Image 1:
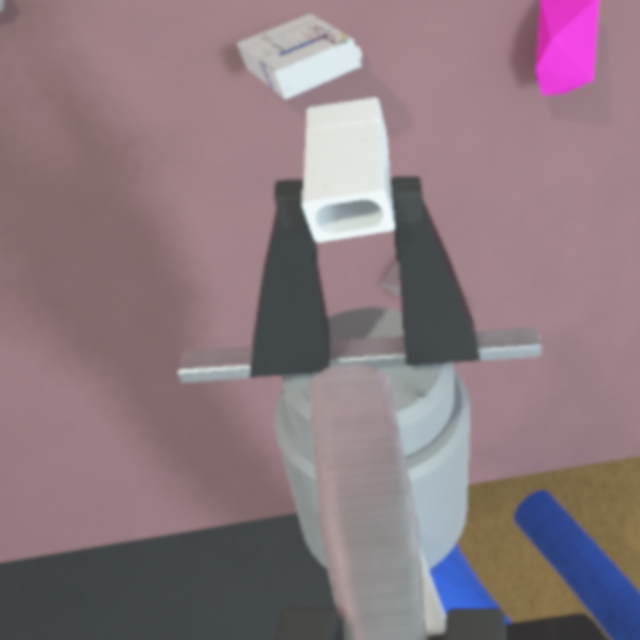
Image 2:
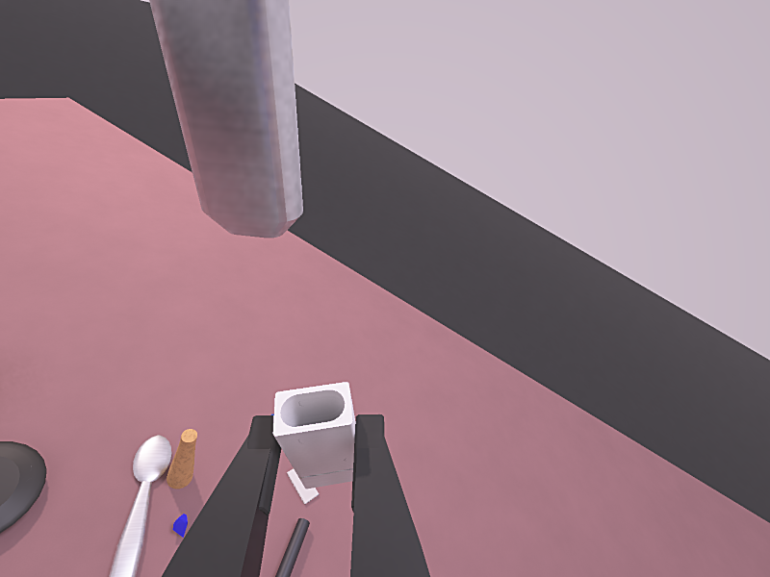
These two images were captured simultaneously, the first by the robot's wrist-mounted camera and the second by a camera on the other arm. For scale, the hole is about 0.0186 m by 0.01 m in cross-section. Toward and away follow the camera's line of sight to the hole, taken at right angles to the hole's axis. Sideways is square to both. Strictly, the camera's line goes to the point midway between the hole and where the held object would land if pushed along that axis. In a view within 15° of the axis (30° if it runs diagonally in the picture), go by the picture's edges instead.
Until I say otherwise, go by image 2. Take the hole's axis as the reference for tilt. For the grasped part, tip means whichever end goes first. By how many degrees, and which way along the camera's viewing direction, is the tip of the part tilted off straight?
6° toward the camera
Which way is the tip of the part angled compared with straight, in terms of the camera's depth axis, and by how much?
Toward the camera, 6°
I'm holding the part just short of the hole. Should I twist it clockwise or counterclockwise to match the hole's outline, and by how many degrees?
Counterclockwise, 14 degrees.
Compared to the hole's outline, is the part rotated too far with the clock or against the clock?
with
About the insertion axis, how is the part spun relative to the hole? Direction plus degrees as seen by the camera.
CW 14°
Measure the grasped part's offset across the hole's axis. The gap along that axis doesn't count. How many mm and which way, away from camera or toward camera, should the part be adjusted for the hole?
3.5 mm toward the camera.
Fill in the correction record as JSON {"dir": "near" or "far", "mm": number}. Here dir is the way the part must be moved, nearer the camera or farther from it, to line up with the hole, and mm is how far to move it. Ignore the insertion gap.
{"dir": "near", "mm": 3.5}
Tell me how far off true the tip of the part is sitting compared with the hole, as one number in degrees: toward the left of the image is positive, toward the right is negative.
8°
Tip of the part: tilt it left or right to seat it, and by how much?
Right by 8°
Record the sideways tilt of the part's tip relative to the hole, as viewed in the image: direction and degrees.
Left, 8°
